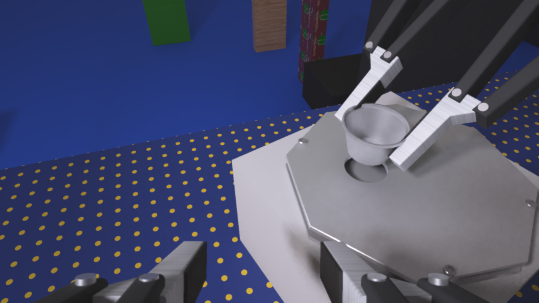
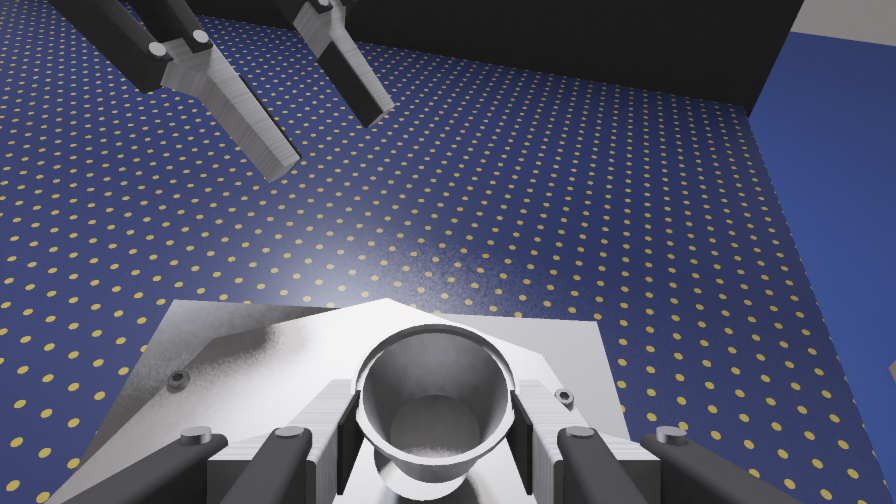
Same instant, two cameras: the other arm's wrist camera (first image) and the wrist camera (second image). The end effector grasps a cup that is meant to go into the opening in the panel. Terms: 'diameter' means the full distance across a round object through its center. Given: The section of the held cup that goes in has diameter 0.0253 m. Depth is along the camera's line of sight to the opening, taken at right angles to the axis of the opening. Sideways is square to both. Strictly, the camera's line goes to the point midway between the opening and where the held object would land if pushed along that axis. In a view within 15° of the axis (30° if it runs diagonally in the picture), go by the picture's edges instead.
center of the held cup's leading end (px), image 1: [367, 150]
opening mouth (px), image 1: [365, 167]
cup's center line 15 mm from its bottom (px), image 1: [373, 132]
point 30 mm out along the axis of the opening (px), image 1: [375, 130]
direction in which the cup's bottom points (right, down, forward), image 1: [-0.02, 0.72, 0.69]
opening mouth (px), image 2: [423, 450]
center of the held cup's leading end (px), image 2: [434, 435]
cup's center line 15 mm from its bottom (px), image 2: [435, 402]
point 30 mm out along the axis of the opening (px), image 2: [427, 385]
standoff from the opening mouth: 10.9 mm
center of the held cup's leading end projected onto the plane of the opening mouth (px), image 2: [432, 456]
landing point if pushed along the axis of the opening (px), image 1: [364, 163]
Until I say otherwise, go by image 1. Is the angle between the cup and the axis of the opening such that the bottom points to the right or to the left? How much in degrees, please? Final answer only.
2 degrees left
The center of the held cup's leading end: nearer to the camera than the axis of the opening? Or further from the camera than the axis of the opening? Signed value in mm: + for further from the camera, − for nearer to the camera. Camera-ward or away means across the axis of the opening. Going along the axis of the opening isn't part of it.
3.0
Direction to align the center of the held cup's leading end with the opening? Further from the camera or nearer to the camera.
nearer
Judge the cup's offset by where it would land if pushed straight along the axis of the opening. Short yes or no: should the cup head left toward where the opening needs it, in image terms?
No
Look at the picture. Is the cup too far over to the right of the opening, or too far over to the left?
left
